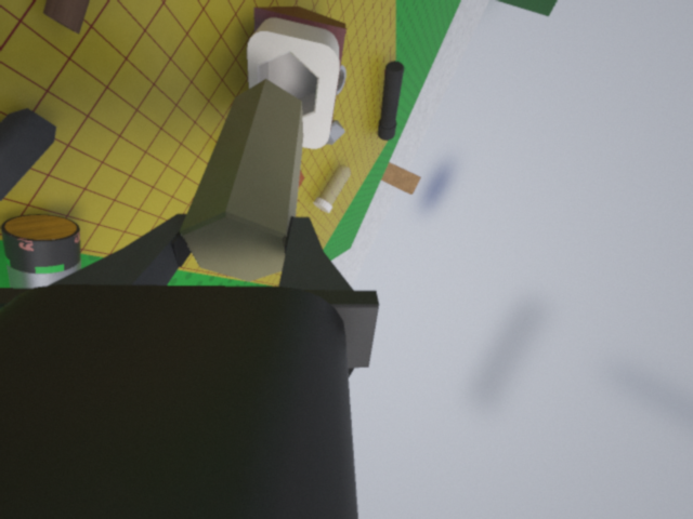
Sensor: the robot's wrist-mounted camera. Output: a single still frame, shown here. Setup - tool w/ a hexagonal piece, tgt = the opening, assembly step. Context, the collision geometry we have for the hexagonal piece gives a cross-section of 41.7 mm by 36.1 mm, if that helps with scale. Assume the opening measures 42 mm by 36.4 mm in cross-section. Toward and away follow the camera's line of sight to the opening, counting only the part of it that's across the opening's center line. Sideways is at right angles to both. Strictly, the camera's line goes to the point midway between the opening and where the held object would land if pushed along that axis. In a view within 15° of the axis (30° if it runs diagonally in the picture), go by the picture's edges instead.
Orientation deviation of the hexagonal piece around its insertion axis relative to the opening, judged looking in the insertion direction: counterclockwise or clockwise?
counterclockwise

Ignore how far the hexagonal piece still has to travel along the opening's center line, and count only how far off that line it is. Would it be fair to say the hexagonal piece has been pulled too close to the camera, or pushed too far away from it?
pushed

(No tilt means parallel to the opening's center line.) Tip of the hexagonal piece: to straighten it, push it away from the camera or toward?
Away

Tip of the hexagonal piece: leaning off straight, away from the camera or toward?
Toward

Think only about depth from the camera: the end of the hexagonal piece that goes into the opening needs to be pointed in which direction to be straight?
Away from the camera

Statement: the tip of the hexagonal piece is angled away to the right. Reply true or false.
false

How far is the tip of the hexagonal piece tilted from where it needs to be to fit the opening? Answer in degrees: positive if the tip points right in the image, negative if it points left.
-3°

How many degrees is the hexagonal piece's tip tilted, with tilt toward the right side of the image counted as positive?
-3°

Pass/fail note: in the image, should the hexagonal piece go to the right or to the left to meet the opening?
To the right

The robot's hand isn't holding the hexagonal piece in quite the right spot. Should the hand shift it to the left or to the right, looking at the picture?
It should shift it to the right.
